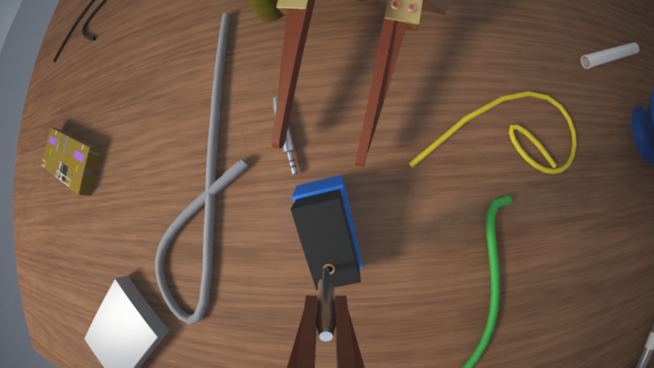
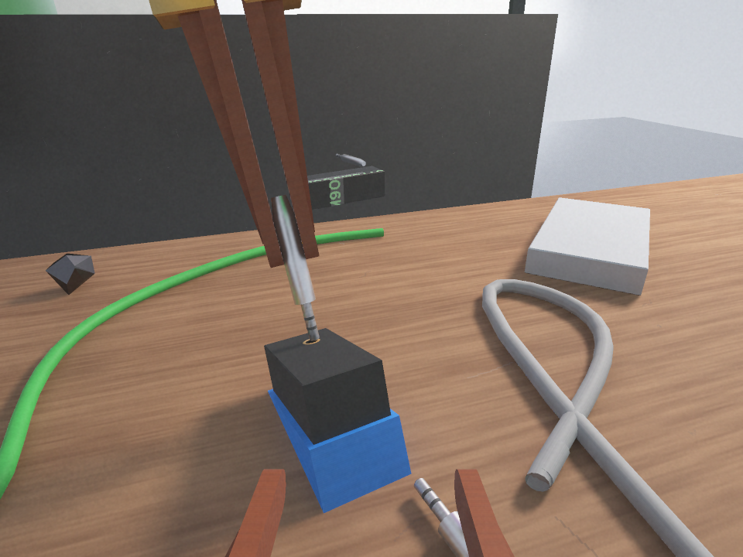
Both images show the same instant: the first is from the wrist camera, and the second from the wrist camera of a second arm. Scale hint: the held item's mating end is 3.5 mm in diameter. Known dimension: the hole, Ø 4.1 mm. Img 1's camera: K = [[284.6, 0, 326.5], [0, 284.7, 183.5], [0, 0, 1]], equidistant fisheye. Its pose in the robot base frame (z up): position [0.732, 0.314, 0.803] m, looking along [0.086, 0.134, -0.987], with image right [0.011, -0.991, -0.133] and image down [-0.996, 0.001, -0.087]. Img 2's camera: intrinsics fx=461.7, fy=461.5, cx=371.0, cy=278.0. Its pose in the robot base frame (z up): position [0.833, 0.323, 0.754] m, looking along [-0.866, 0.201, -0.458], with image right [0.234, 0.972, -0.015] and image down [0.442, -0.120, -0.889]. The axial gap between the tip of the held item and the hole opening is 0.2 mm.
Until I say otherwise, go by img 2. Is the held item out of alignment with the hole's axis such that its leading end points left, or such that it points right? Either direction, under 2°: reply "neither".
Right
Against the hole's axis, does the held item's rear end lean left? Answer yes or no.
Yes
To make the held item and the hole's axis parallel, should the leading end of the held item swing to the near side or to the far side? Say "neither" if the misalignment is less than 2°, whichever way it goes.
neither
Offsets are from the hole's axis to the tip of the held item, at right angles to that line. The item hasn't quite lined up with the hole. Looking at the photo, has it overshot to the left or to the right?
It has overshot to the right.
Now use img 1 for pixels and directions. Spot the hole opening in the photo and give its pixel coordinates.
[328, 269]
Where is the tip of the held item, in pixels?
[326, 269]
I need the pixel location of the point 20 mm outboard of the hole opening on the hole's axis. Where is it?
[326, 291]
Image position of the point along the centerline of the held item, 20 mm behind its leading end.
[326, 291]
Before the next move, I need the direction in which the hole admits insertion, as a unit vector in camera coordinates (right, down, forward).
[0.06, -0.23, 0.97]
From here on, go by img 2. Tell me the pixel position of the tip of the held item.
[314, 340]
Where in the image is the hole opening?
[311, 341]
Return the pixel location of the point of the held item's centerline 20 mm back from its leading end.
[300, 284]
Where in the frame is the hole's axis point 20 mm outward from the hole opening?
[300, 284]
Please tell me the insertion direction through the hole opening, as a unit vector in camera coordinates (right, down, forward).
[0.16, 0.97, 0.18]
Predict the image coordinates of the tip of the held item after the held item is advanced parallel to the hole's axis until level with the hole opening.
[315, 340]
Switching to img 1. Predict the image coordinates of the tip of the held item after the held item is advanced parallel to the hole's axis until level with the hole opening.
[326, 269]
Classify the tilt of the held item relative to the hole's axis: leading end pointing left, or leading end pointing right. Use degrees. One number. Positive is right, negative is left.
-3
